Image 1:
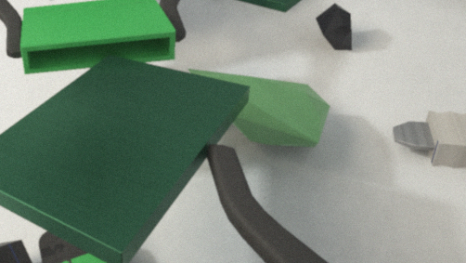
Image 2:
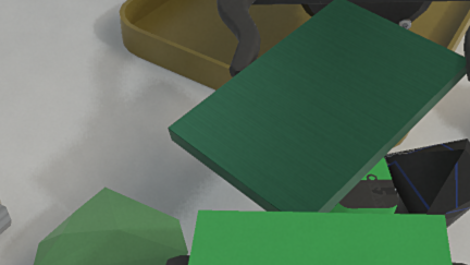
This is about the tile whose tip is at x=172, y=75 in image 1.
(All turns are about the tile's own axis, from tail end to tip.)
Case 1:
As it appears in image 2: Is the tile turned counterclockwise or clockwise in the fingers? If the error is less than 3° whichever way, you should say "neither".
Clockwise
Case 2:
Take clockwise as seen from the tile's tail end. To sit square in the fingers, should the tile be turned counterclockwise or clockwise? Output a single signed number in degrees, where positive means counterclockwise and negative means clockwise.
-4.5
